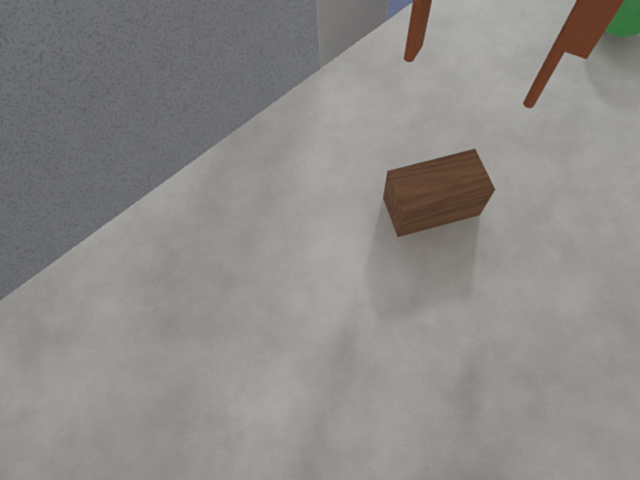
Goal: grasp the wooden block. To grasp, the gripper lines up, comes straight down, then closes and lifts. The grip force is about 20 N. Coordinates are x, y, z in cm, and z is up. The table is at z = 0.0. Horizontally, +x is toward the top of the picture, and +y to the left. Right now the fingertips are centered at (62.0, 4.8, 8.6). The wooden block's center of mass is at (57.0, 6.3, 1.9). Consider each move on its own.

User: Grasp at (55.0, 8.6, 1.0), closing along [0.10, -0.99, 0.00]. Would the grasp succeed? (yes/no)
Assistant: no

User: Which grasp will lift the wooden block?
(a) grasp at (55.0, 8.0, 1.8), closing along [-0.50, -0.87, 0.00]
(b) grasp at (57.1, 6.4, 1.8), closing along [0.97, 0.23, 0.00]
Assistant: (b)

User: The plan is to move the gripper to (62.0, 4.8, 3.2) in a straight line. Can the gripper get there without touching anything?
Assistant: Yes.

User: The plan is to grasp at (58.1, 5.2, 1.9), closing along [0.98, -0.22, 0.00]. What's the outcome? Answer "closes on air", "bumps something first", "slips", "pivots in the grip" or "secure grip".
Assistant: secure grip

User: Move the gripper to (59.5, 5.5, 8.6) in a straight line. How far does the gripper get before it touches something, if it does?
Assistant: All the way

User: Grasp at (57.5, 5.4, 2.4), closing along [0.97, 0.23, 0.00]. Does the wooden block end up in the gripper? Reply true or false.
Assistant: true

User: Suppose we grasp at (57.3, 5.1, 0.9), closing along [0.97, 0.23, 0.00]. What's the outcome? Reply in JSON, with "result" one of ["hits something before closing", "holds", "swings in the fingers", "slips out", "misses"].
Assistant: {"result": "holds"}

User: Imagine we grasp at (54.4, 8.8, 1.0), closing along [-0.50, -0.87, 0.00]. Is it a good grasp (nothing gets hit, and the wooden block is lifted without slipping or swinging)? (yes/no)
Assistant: no
